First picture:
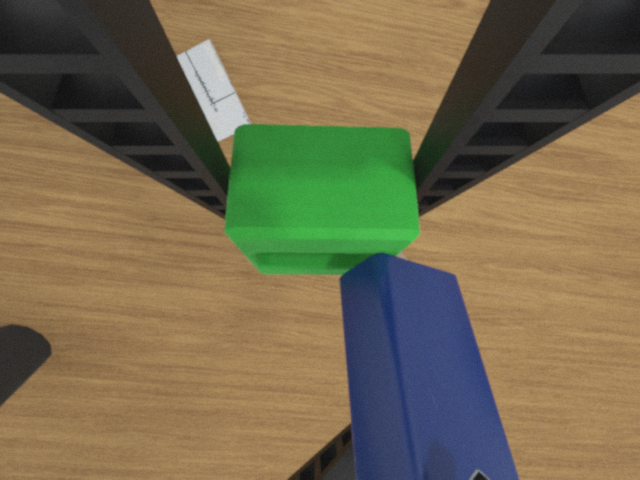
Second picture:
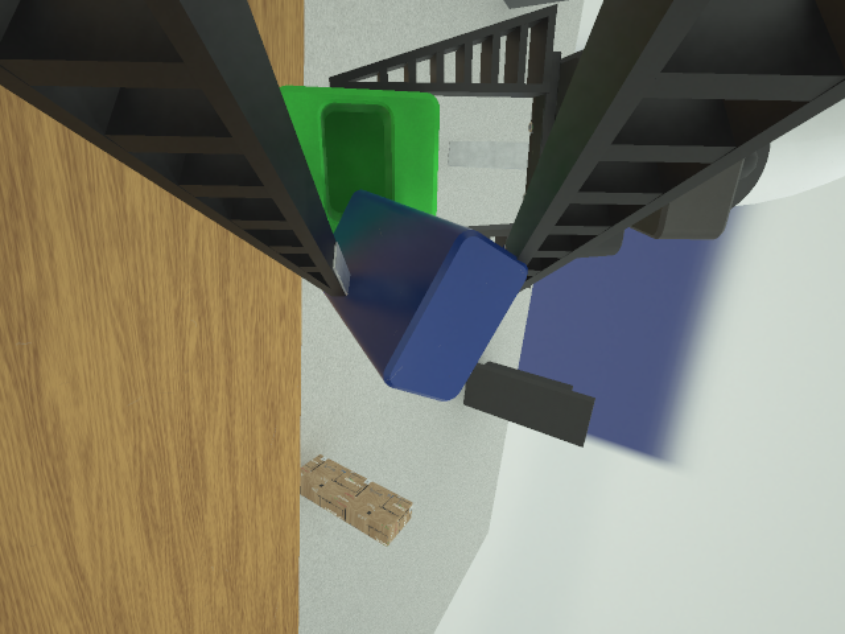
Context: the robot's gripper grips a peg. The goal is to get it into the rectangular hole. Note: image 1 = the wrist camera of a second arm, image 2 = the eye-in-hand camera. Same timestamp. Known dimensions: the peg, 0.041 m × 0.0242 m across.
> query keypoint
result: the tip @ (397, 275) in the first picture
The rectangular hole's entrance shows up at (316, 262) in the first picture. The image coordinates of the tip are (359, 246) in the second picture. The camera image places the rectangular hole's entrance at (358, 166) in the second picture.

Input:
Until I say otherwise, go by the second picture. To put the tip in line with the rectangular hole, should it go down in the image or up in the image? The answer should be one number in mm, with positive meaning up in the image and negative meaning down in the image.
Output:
30.4

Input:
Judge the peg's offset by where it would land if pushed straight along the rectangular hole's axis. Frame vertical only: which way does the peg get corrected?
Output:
Toward the top

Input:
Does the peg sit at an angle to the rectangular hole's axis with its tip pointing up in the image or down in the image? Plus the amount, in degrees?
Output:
2.2° up

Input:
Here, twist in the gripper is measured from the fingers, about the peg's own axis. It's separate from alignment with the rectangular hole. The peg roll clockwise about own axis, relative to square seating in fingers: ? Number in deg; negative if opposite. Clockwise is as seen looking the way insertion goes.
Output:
30.8

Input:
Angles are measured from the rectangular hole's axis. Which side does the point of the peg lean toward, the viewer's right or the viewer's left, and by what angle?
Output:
The viewer's left, 15.0°

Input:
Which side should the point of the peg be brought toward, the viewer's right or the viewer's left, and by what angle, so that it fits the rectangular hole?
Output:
The viewer's right, 15.0°

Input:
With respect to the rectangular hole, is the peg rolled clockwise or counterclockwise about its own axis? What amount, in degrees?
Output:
30.0° clockwise

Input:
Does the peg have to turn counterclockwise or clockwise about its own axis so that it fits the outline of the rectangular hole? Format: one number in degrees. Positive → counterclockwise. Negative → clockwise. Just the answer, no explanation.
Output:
30.0
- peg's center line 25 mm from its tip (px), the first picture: (411, 344)
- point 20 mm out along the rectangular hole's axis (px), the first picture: (316, 318)
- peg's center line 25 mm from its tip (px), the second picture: (380, 262)
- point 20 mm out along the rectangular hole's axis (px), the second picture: (360, 167)
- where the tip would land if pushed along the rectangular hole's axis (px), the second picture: (358, 244)
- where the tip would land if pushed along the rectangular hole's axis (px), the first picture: (396, 263)

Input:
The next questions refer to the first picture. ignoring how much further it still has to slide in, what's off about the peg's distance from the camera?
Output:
it's too far
